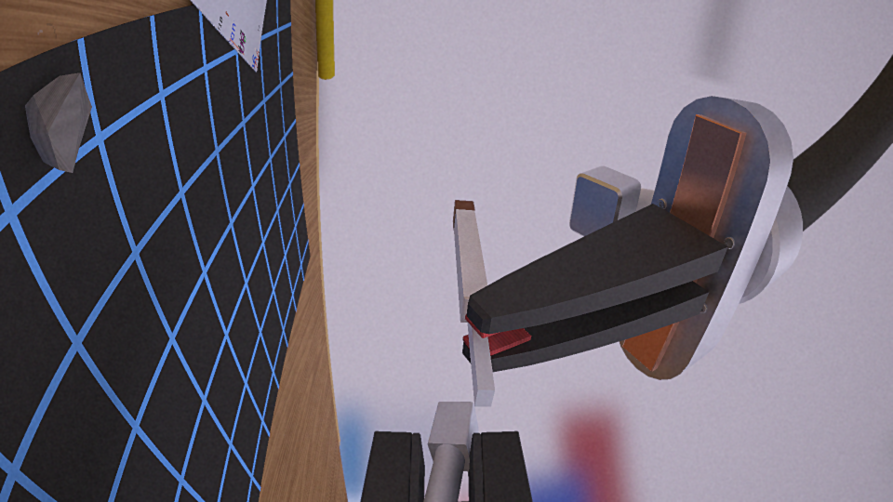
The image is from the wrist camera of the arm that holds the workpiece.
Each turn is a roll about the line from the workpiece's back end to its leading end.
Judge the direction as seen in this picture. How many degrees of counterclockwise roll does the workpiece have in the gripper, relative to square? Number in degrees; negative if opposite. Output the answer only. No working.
+9
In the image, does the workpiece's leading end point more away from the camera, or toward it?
Away
